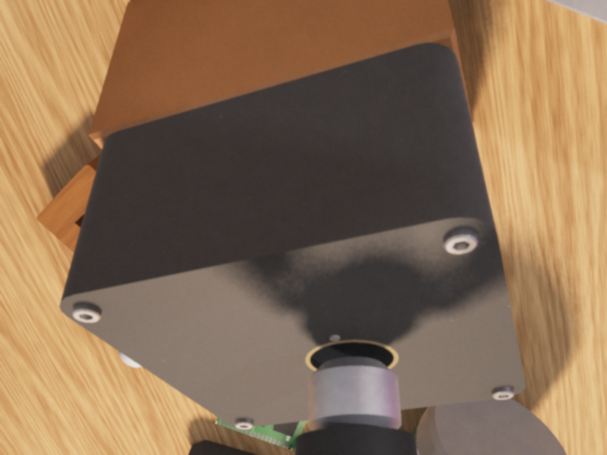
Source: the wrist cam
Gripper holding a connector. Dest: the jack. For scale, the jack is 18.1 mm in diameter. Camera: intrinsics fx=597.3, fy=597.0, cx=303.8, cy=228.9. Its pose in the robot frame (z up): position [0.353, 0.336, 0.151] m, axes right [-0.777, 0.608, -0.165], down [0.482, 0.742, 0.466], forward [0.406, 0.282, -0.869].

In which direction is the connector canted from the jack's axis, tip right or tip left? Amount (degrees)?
0°

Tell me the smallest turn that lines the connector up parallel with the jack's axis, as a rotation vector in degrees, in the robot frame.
[4, -3, 1]

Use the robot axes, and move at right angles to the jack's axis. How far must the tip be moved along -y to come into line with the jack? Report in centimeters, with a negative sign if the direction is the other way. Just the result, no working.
-0.6

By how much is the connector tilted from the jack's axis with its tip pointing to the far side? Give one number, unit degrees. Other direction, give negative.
-5

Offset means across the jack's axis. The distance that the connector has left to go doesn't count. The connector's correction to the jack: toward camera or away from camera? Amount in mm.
Away from camera, 8 mm.

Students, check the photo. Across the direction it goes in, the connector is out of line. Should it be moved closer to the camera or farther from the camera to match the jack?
Farther

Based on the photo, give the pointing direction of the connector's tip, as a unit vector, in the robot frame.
[-0.21, -0.49, -0.85]
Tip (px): x=352, y=366
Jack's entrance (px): x=351, y=359
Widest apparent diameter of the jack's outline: 84 px
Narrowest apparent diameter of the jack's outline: 34 px
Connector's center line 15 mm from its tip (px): x=355, y=445
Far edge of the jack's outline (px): x=352, y=375
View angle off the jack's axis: 67°
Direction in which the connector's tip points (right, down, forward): [0.00, -0.86, 0.51]
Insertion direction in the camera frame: [0.00, -0.81, 0.58]
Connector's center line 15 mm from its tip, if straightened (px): x=355, y=443
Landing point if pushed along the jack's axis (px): x=351, y=343
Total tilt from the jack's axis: 5°
